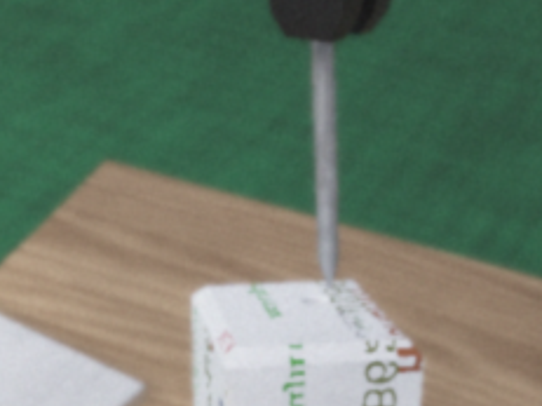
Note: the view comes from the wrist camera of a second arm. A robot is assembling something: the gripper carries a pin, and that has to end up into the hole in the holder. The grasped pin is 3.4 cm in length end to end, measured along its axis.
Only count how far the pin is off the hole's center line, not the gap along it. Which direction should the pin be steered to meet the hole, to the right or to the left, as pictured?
It should be steered to the left.

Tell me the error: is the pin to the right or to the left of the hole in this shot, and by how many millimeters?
To the right, 1.4 millimeters

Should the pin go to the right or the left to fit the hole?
It should go to the left.

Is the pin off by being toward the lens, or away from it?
Toward the lens, 1.5 mm.

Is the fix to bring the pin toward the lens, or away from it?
Away from the lens, 1.5 mm.

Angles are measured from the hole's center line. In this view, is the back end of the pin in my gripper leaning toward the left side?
Yes
